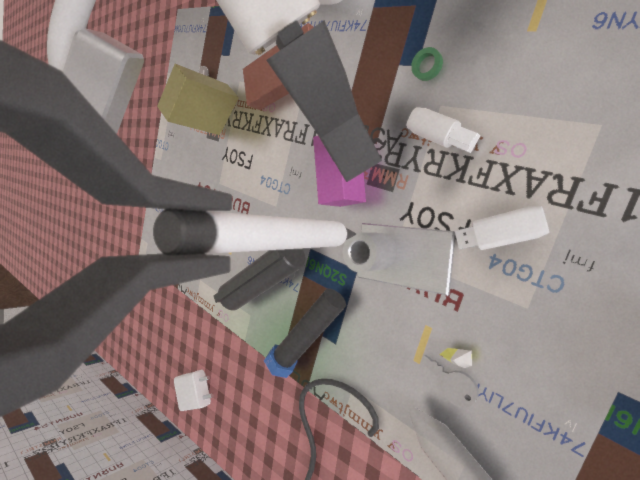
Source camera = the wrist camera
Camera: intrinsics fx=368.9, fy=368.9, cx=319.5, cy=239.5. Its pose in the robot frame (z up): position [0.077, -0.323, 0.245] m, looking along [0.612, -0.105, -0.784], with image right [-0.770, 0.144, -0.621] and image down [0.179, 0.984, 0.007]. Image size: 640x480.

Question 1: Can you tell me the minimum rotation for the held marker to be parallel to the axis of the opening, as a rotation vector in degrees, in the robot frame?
[2, 10, 0]

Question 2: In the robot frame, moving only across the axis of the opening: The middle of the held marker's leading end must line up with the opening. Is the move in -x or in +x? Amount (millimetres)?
1.5 mm +x

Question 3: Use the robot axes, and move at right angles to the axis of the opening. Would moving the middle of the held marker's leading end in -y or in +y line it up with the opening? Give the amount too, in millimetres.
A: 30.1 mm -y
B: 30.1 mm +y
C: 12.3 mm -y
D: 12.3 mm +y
D

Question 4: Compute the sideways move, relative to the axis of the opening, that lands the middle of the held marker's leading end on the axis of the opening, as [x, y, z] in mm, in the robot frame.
[1.5, 12.3, 0.0]

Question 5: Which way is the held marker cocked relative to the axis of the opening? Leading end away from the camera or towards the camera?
away

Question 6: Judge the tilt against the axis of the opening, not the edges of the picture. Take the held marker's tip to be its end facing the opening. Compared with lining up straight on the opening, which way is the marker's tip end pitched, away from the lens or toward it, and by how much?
Away from the lens, 10°

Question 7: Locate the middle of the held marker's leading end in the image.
(355, 234)

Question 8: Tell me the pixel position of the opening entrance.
(359, 252)

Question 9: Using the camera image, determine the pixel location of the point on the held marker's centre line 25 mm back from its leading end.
(339, 233)

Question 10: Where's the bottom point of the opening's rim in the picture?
(359, 263)

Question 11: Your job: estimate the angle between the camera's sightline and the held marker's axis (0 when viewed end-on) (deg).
23

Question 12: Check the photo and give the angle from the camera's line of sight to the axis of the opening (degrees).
32

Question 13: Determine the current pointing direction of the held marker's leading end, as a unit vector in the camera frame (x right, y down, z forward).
[0.47, -0.01, 0.88]

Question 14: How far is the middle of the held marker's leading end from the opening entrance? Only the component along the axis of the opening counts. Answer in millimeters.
3.5 mm

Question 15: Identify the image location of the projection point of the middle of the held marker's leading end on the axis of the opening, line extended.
(356, 252)

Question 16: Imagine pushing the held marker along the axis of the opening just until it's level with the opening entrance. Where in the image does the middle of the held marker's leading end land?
(358, 234)
